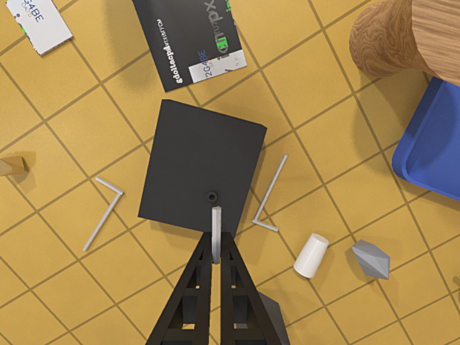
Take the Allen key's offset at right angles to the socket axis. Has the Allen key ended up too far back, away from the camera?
No
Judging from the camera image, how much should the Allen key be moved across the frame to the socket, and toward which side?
3.9 mm toward the left
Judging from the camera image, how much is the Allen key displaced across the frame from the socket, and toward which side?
3.9 mm toward the right
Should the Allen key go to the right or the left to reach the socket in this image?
The left
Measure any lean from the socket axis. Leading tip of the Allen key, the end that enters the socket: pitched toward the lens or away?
Away
